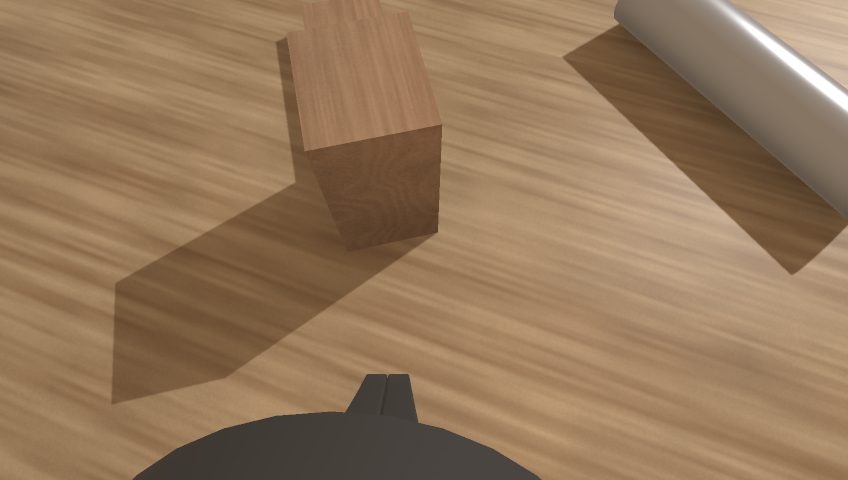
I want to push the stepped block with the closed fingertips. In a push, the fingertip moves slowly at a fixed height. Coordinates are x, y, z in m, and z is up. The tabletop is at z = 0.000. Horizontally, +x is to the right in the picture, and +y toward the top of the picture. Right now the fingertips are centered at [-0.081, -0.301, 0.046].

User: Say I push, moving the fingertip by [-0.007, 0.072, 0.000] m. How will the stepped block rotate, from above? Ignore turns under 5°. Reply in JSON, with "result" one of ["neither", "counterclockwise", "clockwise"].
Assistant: {"result": "neither"}
